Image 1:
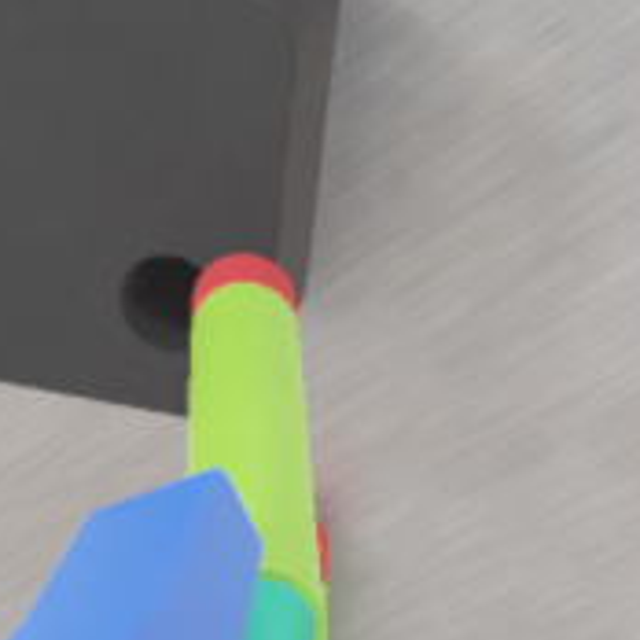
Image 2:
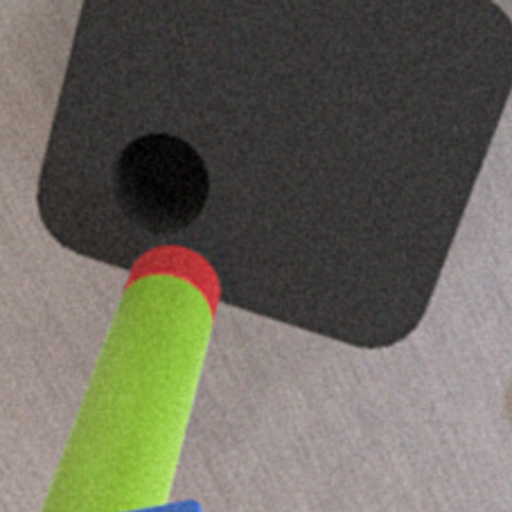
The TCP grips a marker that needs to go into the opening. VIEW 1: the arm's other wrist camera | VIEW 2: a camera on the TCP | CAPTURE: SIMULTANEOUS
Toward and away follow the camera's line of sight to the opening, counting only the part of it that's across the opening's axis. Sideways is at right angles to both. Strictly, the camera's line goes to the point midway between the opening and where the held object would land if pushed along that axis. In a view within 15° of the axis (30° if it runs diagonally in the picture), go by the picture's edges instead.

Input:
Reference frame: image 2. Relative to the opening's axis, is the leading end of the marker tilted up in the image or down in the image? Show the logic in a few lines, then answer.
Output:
Leading end at [174, 286]
50 mm back along its center line: [112, 484]
If it were straight, that would be at [135, 401]
The difference has a component of 86.6 px down in the image
At about 8.59 px/mm, that's 86.6 / 8.59 = 10.1 mm
Its back end leans asin(10.1 / 50) = 12° that way, so its leading end points up in the image
So: up

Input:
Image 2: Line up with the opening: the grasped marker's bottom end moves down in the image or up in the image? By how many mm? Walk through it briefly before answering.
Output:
Leading end at [174, 286], opening at [160, 184]
Gap along the axis ≈ 7.7 mm
Pushed straight in, it lands at [179, 272]
Its miss has a component of 88.6 px down in the image
Scale that way ≈ 7.13 px/mm
Offset = 88.6 / 7.13 = 12.4 mm
So: up, 12.4 mm

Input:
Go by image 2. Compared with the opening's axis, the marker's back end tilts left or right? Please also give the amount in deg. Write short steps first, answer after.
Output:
Leading end at [174, 286]
50 mm back along its center line: [112, 484]
If it were straight, that would be at [135, 401]
The difference has a component of 28.7 px left
At about 9.06 px/mm, that's 28.7 / 9.06 = 3.2 mm
Its back end leans asin(3.2 / 50) = 4° that way, so its leading end points right
So: left, 4°
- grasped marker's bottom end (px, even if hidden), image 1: [244, 299]
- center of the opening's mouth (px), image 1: [170, 304]
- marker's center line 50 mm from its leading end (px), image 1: [249, 498]
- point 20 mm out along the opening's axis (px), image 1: [131, 366]
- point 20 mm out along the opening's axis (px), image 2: [145, 213]
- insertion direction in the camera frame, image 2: [0.02, -0.45, 0.89]
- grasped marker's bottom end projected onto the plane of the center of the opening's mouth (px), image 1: [256, 277]
